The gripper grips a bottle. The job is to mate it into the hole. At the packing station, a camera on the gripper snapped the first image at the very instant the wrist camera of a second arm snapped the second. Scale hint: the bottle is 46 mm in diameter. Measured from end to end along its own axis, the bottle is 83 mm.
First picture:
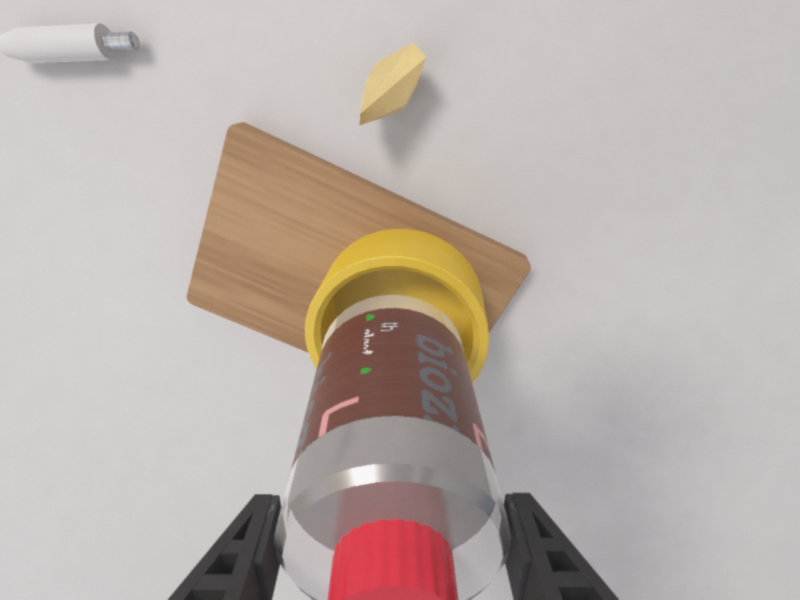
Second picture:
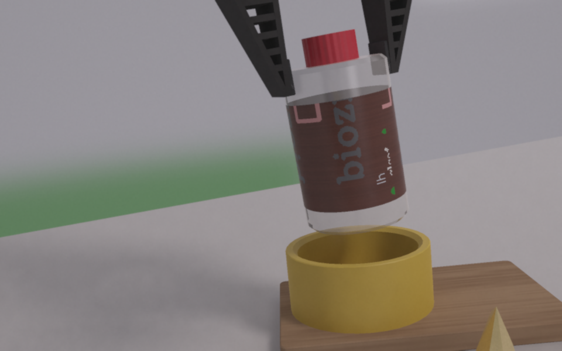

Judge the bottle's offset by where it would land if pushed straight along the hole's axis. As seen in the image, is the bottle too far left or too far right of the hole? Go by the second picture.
Too far right
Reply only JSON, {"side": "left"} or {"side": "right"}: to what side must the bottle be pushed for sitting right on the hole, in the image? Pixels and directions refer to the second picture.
{"side": "left"}
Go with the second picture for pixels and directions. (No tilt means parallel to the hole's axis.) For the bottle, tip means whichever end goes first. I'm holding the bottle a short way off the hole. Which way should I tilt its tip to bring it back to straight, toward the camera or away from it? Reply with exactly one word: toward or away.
toward
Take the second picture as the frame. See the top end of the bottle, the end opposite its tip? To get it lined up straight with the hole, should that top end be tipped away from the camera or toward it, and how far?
Away from the camera, 3 degrees.
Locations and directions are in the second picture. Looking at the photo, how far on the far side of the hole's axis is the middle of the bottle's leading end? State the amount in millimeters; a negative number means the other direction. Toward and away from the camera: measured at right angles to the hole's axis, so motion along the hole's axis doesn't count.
-2.7
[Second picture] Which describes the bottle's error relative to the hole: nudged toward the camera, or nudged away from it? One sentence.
It's nudged toward the camera.
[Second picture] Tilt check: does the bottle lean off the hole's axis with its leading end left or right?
Right
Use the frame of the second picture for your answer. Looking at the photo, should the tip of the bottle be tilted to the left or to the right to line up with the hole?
To the left.
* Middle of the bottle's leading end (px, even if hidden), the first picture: (392, 354)
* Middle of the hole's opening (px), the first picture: (395, 342)
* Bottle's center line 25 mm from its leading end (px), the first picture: (392, 403)
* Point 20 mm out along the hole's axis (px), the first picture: (390, 376)
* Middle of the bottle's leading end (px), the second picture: (358, 218)
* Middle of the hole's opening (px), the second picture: (356, 243)
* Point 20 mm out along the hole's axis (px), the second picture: (353, 201)
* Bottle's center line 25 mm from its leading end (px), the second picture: (349, 165)
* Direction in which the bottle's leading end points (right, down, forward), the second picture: [0.18, 0.96, 0.20]
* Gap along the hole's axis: 12.3 mm
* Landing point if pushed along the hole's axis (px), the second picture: (360, 244)
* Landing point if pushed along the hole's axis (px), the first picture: (395, 335)
